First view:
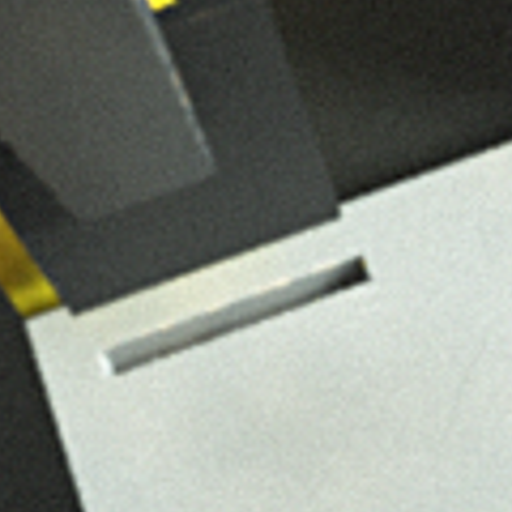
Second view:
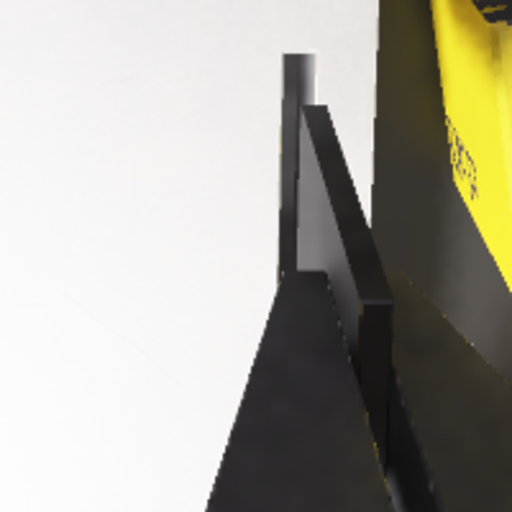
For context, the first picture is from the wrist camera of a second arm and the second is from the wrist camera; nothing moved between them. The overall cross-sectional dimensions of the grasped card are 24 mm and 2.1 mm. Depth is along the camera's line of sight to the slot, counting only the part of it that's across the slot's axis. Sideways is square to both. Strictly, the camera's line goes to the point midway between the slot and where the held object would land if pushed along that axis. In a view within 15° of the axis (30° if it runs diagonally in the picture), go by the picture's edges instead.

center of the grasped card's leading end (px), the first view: (205,258)
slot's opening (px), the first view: (235,314)
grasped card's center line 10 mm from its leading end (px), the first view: (175,199)
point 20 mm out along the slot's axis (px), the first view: (179,203)
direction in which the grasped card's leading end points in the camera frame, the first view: [0.05, 0.36, 0.93]
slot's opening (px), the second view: (296,182)
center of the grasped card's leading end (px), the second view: (309,238)
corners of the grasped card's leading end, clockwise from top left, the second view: (300,103), (326,103), (318,368), (293,368)
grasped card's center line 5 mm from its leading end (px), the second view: (317,267)
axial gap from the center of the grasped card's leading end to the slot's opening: 1.12 cm
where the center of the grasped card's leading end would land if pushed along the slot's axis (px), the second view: (294,181)
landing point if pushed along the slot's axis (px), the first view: (235,317)
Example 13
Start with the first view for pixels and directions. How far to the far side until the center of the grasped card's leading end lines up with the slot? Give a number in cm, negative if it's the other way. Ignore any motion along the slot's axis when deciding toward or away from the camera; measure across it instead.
0.02
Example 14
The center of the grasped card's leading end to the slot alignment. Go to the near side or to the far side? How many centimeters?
0.02 cm to the far side
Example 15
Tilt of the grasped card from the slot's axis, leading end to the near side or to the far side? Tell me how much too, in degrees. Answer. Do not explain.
0°
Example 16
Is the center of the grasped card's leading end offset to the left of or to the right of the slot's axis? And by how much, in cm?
0.01 cm left
